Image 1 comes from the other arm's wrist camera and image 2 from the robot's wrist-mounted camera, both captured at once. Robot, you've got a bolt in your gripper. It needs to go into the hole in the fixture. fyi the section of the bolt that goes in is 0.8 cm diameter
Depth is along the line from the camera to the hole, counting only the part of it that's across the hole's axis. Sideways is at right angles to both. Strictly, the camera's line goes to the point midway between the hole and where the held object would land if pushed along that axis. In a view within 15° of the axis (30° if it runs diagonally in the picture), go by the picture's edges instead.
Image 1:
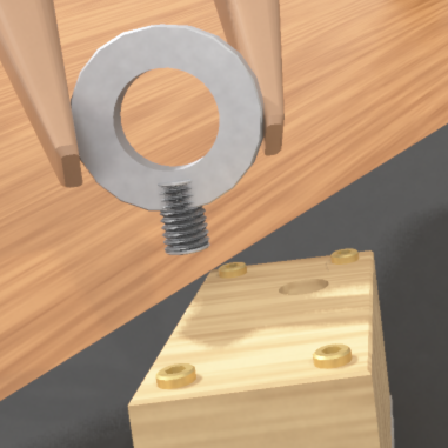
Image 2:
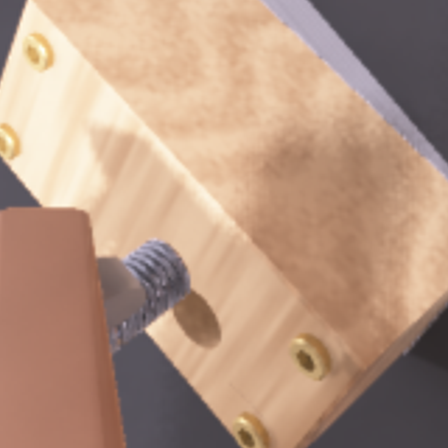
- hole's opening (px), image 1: [303, 286]
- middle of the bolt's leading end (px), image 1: [187, 249]
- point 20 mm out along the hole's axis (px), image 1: [290, 179]
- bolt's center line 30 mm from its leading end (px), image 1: [164, 80]
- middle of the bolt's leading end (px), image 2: [168, 267]
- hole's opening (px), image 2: [195, 317]
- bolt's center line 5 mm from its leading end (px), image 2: [139, 288]
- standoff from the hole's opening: 10.2 mm
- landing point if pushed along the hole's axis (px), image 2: [223, 225]
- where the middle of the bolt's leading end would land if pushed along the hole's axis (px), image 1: [195, 304]

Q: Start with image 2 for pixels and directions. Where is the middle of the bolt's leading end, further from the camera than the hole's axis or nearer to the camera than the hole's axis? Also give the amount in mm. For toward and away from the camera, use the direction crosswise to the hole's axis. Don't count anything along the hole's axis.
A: nearer, 17.9 mm

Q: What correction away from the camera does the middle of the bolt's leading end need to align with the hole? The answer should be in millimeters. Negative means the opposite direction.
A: 17.9

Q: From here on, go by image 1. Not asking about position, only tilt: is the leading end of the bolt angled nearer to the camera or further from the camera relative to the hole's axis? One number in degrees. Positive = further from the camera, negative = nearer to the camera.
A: 0
